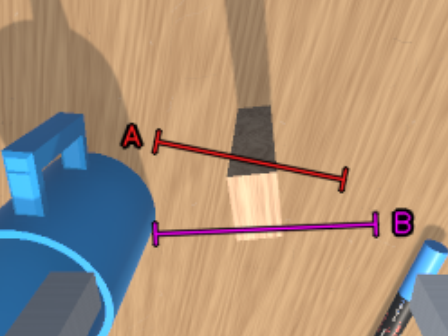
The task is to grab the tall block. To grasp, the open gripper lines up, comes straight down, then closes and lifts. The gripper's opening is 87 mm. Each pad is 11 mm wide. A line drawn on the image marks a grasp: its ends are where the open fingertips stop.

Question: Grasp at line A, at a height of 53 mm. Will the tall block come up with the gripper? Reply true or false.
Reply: true
